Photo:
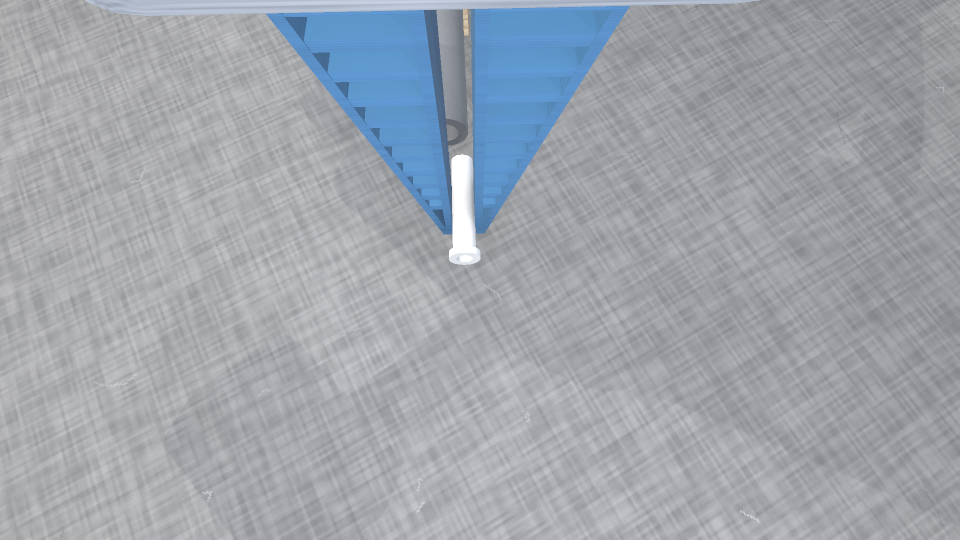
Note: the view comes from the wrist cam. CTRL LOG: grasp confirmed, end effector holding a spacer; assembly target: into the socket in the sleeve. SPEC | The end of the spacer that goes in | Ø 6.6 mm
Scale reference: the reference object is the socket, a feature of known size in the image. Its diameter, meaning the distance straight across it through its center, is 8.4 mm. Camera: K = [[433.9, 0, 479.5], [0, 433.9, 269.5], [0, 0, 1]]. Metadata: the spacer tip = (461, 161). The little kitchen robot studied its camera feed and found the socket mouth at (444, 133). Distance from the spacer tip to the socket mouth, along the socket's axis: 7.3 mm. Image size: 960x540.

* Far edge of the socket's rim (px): (444, 140)
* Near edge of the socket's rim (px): (443, 125)
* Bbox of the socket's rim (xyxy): [430, 125, 457, 140]
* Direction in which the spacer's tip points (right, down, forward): [-0.04, -0.93, 0.37]
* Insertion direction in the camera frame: [-0.05, -0.96, 0.26]
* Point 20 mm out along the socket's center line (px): (445, 193)
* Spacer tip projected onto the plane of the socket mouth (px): (461, 140)

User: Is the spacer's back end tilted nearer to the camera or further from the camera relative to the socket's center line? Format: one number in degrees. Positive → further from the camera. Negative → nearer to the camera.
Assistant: -7

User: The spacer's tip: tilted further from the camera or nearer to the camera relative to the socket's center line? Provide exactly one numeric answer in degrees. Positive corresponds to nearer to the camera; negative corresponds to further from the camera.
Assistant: -7

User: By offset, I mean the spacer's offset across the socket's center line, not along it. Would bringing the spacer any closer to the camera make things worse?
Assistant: No

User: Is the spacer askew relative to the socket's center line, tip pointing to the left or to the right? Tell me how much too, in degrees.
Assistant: Right, 1°

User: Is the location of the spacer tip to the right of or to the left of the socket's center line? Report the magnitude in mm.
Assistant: Right, 5.2 mm
